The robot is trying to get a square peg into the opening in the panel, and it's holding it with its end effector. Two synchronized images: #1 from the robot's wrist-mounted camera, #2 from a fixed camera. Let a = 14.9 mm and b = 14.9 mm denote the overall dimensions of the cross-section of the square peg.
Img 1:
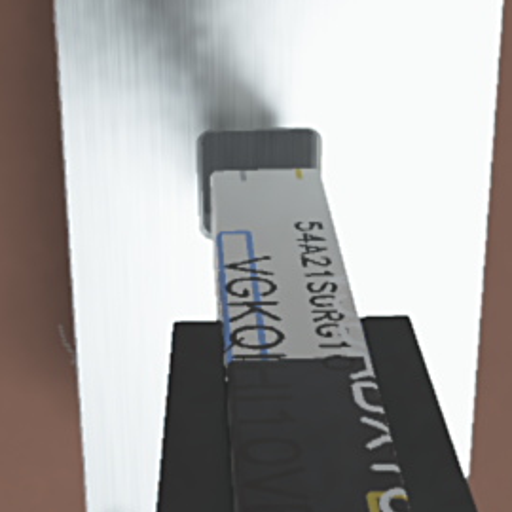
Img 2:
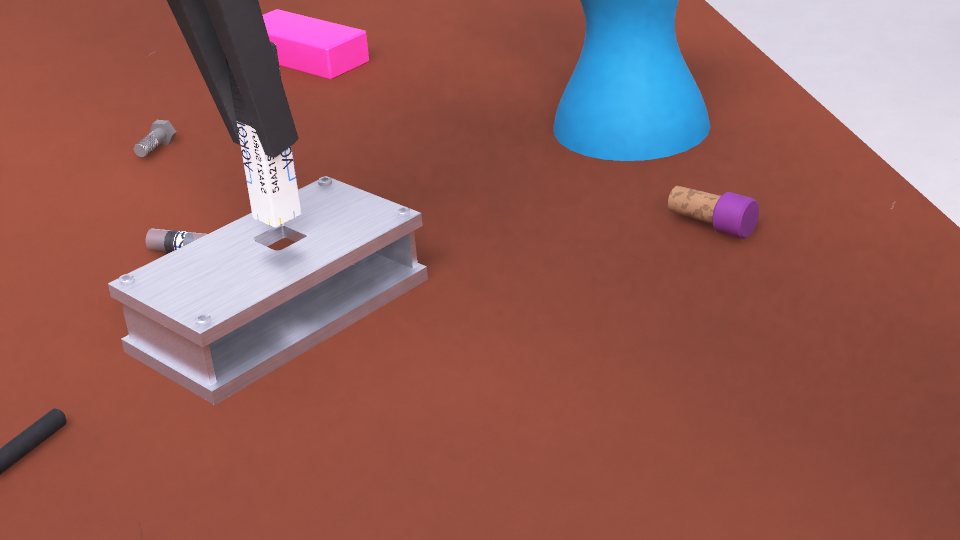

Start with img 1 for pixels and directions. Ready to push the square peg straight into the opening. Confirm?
Yes. It's lined up and straight, so guide it straight in.
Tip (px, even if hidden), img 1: (265, 215)
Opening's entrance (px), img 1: (259, 184)
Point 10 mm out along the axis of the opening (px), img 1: (264, 217)
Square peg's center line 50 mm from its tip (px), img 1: (303, 451)
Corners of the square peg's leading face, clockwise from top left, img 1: (217, 174), (313, 171), (312, 256), (218, 258)
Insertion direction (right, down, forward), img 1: [-0.01, -0.37, 0.93]
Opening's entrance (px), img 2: (280, 236)
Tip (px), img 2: (277, 217)
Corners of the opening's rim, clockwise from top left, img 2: (252, 239), (282, 223), (308, 234), (278, 250)
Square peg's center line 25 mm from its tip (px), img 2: (268, 163)
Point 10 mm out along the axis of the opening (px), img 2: (277, 215)
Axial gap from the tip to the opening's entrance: 9 mm
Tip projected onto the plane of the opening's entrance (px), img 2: (280, 237)
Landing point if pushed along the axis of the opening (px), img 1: (260, 185)

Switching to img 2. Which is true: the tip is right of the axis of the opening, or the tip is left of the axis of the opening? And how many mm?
0 mm
